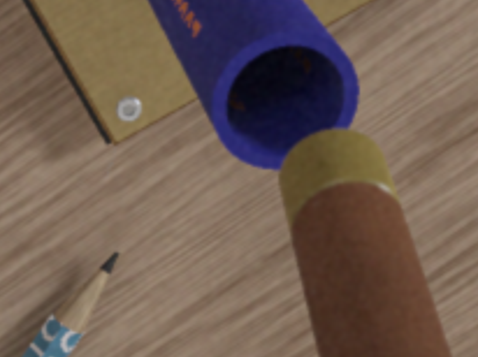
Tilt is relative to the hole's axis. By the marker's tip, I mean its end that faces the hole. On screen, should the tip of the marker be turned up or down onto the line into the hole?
down

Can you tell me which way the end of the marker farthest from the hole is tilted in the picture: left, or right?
Left

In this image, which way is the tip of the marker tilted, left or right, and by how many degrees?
Right, 4 degrees
